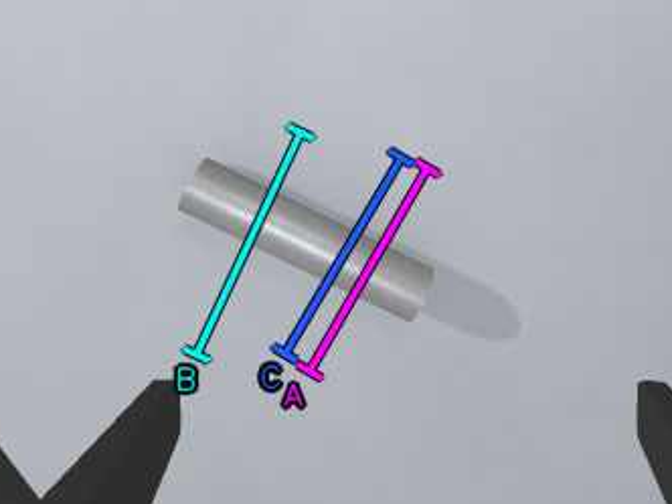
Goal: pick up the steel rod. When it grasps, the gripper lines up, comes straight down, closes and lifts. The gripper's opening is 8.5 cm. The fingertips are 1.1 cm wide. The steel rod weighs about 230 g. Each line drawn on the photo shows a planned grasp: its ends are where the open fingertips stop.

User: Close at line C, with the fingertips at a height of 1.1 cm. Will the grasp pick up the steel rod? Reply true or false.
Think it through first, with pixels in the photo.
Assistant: Open fingertips: (284, 353) and (401, 157)
Way in: clear.
The fingers overlap it by 0.9 cm from their tips.
Width at the pads: 2.0 cm
Once gripped, the pads press on it about 5° from head-on.
Weight: about 230 g
Center of mass: (307, 239), 1.4 cm horizontally from the middle of where it's gripped
The pads can hold that.
Answer: true
